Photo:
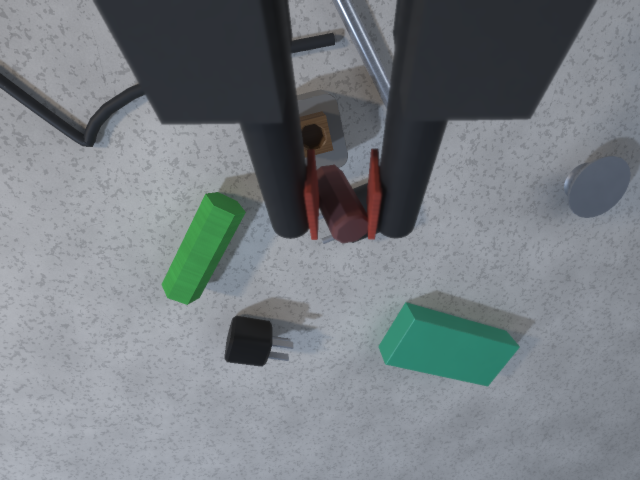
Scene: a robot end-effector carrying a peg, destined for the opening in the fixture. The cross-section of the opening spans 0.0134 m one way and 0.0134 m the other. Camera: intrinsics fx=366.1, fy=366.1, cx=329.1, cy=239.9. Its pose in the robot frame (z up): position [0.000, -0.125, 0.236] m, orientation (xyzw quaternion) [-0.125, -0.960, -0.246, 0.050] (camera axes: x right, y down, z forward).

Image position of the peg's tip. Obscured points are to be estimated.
(325,177)

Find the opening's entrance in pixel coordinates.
(312,137)

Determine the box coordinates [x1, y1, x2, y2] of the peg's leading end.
[311, 165, 339, 189]

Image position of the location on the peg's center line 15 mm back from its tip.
(339,205)

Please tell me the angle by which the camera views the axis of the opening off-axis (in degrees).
14

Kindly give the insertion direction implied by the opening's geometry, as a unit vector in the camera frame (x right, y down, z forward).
[-0.16, -0.46, 0.87]

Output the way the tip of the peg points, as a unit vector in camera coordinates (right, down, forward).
[-0.33, -0.73, 0.60]

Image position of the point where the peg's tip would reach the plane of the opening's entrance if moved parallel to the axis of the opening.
(306,137)

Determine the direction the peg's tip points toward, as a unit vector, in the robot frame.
[0.11, -0.40, -0.91]

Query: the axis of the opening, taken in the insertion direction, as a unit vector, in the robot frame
[0.00, 0.00, -1.00]

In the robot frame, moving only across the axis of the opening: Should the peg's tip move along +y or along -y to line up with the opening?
+y

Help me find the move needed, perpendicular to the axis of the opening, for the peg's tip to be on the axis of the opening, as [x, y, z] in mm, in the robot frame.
[-3.4, 1.1, 0.0]

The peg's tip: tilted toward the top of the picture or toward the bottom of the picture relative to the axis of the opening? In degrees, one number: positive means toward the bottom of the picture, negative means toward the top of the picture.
-21

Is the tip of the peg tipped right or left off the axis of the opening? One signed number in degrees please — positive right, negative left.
-11

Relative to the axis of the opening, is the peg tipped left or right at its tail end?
right

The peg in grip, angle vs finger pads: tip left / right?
left

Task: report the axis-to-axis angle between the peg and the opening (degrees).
24
